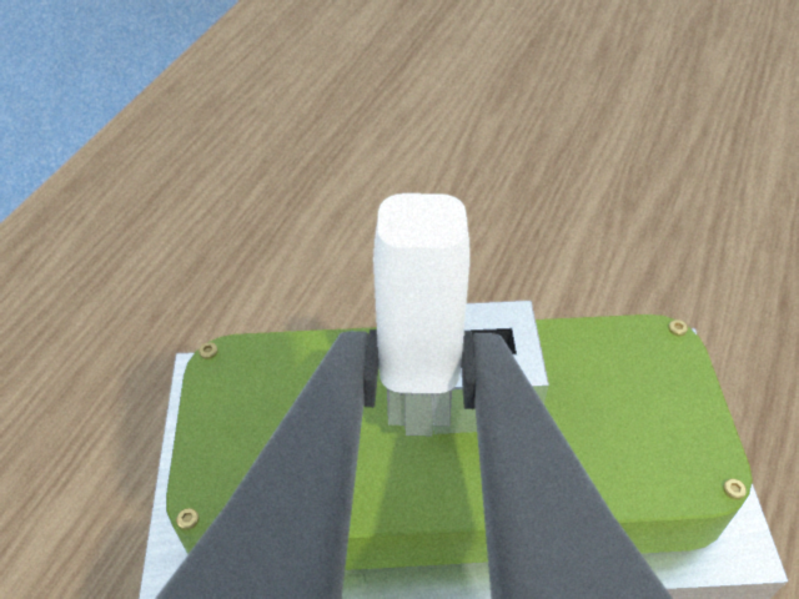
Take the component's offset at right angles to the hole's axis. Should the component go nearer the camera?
No
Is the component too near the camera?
Yes
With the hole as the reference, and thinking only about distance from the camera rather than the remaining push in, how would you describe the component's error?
Closer to the camera than the target
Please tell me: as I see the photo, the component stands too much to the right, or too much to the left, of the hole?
Too much to the left
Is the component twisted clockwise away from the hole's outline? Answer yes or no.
Yes
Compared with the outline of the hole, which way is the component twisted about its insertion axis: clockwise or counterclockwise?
It's twisted clockwise.
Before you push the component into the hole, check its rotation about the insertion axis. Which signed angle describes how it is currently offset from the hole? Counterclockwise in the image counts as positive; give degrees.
-5°
